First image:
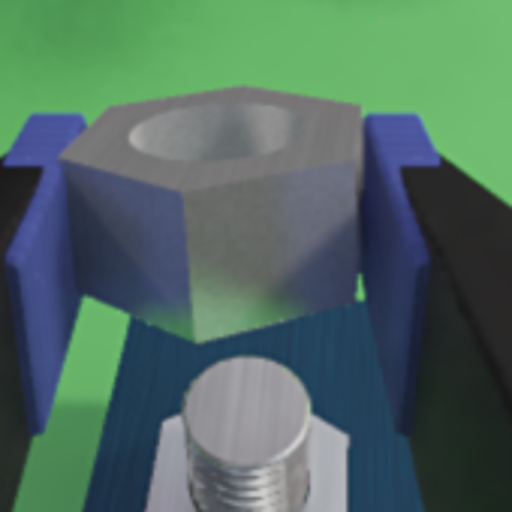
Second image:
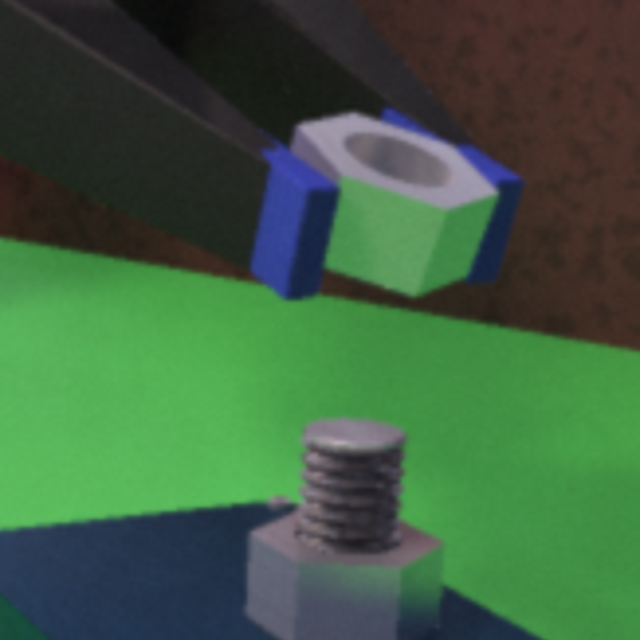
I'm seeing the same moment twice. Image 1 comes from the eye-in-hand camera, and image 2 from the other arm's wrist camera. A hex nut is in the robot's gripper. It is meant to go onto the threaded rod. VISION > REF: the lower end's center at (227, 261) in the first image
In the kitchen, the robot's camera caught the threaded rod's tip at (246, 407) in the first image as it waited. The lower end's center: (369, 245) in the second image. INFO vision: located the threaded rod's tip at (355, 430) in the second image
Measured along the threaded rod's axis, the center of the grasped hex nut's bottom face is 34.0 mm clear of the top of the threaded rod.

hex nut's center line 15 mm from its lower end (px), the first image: (219, 145)
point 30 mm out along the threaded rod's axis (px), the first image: (240, 275)
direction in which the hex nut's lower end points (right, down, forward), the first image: [0.06, 0.93, 0.37]
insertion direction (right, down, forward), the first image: [0.03, 0.73, 0.68]
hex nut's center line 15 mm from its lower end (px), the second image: (395, 169)
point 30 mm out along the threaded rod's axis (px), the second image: (365, 268)
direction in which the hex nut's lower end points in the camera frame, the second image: [-0.32, 0.79, 0.52]
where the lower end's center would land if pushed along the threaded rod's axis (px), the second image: (357, 428)
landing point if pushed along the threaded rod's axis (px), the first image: (236, 414)

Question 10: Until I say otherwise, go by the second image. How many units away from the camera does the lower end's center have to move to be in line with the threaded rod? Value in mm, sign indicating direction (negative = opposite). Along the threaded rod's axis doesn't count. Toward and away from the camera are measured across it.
-2

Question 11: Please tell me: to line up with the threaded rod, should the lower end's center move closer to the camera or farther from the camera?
closer

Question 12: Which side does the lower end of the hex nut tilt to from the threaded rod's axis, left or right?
left

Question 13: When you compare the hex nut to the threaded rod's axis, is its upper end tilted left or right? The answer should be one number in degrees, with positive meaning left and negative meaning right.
-14.2

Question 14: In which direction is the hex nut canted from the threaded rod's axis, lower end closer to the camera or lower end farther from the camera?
farther

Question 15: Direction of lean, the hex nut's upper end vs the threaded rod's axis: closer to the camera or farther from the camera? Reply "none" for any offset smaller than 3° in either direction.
closer
